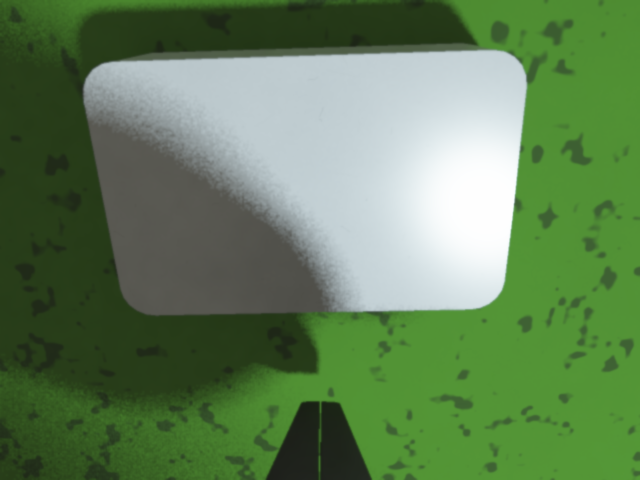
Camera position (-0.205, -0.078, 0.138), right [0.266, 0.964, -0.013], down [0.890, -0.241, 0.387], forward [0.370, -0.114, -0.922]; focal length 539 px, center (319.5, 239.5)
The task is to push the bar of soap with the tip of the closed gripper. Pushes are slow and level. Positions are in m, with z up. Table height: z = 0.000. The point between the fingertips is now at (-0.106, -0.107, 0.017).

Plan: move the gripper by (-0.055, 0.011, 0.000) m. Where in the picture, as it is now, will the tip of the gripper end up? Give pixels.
(304, 224)

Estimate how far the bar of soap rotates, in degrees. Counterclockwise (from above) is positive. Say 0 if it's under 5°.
0
